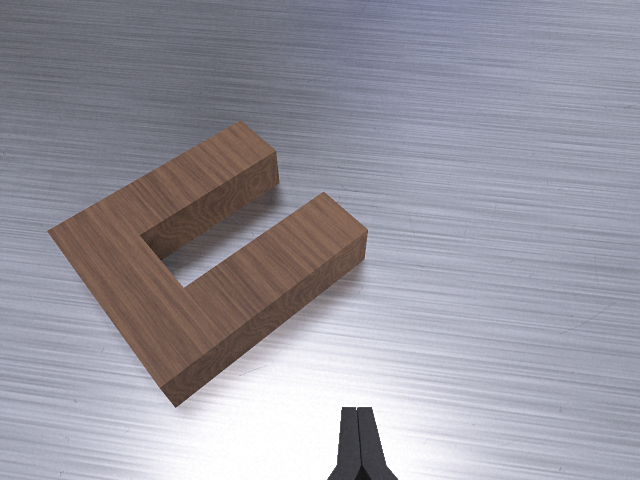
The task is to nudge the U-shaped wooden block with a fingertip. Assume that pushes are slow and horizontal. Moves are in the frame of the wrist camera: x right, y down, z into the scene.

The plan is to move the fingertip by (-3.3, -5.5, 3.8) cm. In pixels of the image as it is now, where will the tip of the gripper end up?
(263, 251)

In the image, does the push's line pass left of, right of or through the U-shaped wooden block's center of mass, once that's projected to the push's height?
Right of it

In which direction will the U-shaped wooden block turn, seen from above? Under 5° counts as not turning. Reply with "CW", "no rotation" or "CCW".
CCW

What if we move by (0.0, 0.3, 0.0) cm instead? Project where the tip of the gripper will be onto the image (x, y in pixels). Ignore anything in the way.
(356, 435)
